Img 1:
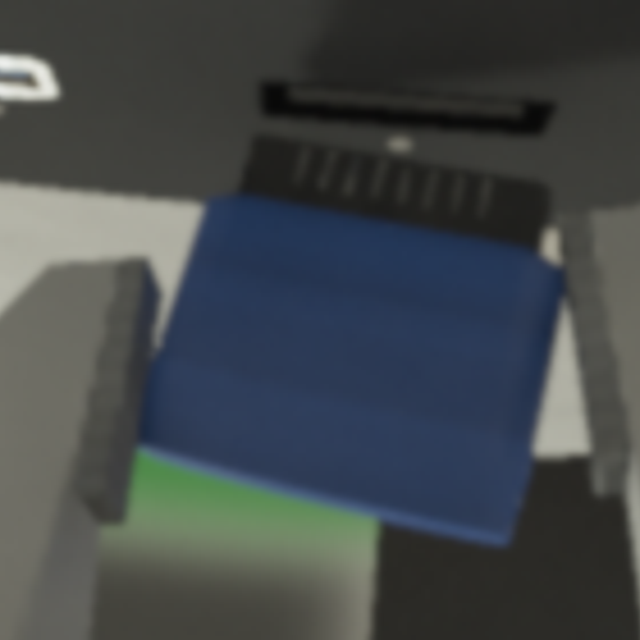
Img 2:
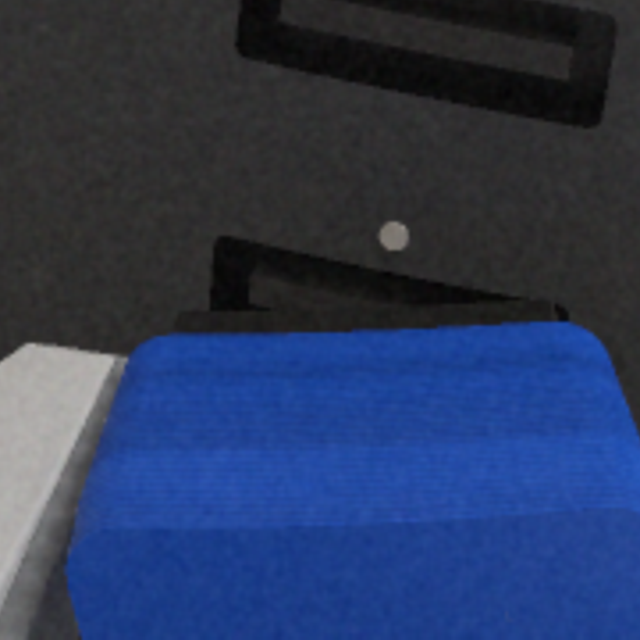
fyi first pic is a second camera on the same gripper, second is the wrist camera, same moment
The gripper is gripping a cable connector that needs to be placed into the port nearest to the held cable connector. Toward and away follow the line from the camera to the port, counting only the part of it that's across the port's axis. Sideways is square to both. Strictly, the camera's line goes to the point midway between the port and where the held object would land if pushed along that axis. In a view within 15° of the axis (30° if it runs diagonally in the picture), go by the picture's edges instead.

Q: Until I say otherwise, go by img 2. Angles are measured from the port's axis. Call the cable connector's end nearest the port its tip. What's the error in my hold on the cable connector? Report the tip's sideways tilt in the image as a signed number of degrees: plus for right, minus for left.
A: -10°
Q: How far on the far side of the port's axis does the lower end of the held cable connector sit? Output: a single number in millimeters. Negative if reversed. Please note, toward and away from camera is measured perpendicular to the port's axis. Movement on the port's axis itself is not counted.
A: 0.0
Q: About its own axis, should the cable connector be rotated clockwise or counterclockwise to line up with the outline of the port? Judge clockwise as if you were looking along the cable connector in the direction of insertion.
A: clockwise
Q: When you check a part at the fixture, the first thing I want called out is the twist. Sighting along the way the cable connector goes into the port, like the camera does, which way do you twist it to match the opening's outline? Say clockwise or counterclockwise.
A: clockwise
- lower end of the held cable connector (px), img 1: (402, 175)
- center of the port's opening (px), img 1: (406, 110)
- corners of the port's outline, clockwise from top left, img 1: (256, 78), (561, 101), (542, 138), (260, 117)
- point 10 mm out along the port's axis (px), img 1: (400, 218)
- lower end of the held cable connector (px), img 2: (368, 358)
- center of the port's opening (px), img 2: (383, 323)
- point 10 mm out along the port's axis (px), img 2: (357, 383)
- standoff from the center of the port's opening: 6.1 mm
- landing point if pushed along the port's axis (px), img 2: (383, 323)
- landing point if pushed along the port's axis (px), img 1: (406, 110)
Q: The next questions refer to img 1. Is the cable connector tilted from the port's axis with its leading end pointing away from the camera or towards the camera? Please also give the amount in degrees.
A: away, 1 deg
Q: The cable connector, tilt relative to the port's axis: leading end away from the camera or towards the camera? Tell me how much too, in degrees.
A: away, 1 deg
